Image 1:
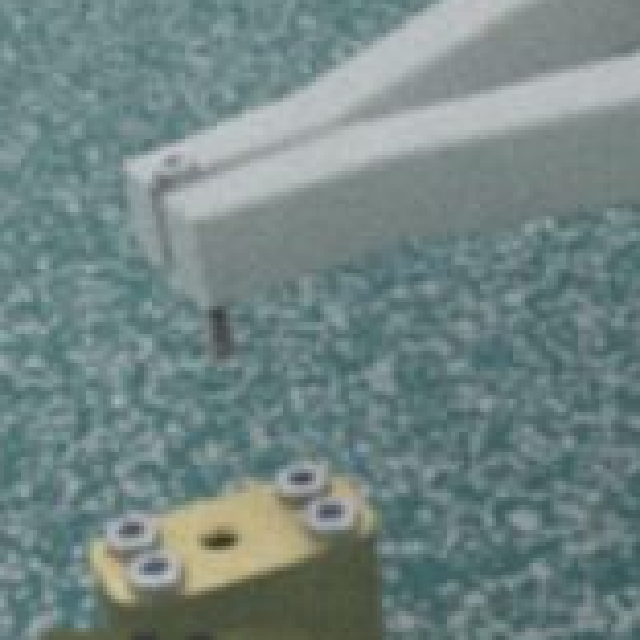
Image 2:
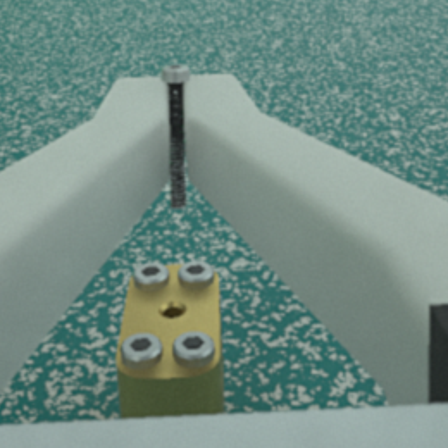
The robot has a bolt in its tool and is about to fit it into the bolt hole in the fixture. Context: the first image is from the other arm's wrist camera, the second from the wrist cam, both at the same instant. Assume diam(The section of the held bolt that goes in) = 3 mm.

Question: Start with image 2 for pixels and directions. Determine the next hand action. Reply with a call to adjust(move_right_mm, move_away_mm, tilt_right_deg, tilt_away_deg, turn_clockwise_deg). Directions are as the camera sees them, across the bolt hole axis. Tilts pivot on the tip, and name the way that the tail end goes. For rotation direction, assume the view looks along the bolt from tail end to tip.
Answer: adjust(-2.1, 4.6, -2, -6, 0)
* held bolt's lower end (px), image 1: (225,354)
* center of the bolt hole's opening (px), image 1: (220,538)
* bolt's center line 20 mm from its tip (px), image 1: (180,193)
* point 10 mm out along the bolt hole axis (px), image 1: (209,467)
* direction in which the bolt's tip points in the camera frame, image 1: [0.25, 0.78, 0.57]
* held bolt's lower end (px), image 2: (178,206)
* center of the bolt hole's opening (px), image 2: (172,309)
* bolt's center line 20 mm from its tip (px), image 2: (175,89)
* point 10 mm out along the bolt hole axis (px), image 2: (169,259)
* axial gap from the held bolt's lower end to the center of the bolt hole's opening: 22.2 mm
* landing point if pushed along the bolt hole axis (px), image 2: (185,324)
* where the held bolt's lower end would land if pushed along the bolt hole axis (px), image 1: (247,517)
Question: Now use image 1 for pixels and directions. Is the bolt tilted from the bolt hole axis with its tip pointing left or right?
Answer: right
